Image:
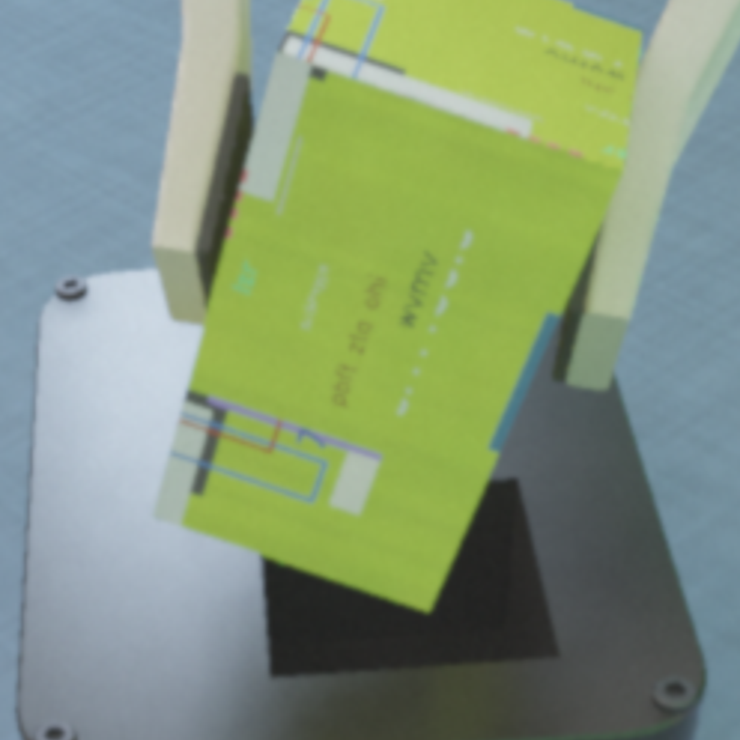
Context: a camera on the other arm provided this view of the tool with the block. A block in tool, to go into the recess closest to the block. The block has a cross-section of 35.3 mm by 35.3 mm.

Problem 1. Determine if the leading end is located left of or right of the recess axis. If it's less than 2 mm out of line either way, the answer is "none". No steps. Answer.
Left
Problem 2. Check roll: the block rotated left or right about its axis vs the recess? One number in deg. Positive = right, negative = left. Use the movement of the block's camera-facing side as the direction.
-15
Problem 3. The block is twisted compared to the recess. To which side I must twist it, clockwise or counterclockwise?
Counterclockwise
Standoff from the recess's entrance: 15 mm
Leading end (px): (316, 483)
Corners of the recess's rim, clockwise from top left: (255, 497), (518, 477), (560, 657), (269, 678)
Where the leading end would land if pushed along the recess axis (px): (318, 576)
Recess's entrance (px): (399, 573)
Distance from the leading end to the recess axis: 11 mm
